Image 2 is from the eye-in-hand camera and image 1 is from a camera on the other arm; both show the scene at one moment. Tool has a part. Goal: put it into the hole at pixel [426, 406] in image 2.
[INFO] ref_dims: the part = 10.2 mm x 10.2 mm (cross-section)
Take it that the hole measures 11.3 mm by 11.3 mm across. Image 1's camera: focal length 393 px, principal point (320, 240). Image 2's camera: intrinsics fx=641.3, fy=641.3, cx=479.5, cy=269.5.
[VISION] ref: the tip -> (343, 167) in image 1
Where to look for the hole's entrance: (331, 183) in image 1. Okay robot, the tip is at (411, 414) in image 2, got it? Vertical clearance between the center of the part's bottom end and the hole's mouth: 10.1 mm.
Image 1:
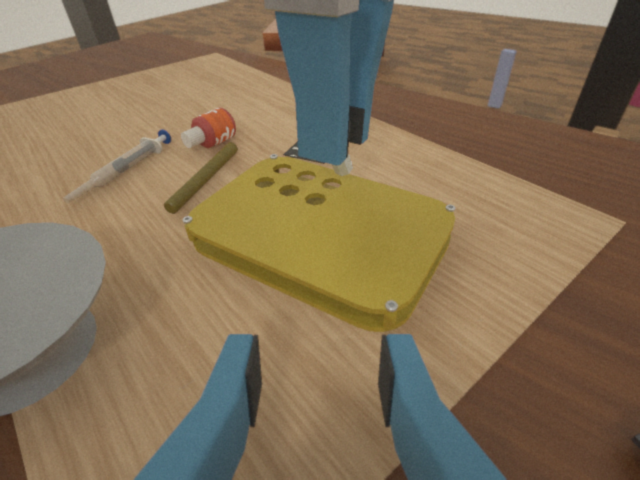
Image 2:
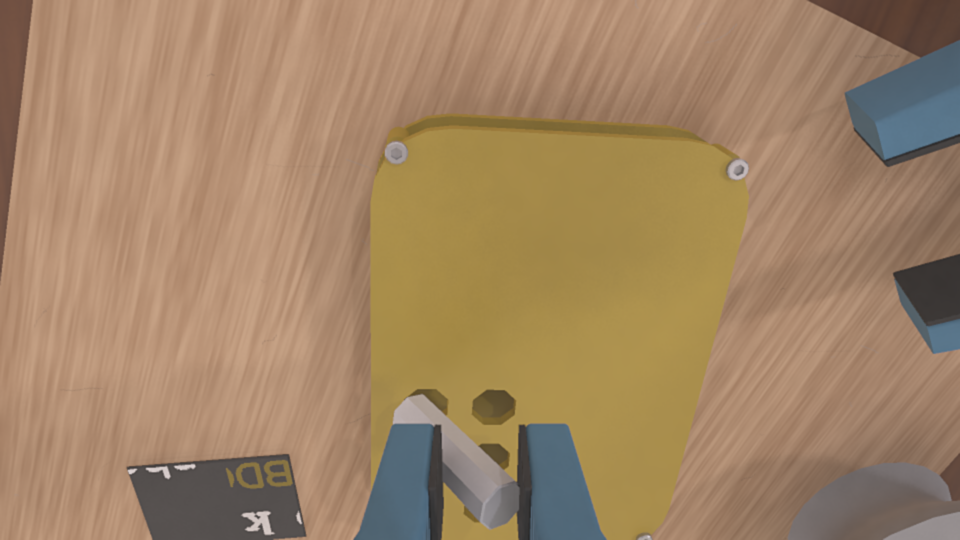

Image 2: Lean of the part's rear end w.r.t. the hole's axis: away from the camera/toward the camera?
toward
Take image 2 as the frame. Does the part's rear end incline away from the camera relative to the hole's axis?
no
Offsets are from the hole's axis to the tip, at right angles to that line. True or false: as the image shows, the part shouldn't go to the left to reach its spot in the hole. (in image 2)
True
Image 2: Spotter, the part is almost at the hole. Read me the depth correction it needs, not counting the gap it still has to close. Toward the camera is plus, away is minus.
-5.7 mm
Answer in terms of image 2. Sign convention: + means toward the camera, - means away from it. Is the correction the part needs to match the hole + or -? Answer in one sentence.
The correction is -.
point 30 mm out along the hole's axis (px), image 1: (330, 134)
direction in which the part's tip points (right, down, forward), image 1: [0.24, 0.34, 0.91]
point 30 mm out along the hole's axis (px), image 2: (426, 494)
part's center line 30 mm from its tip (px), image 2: (484, 487)
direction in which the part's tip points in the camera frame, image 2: [-0.57, -0.33, 0.75]
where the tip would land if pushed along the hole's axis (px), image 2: (412, 388)
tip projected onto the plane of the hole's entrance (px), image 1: (343, 183)
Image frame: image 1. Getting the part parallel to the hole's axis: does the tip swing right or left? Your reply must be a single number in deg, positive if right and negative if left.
-11
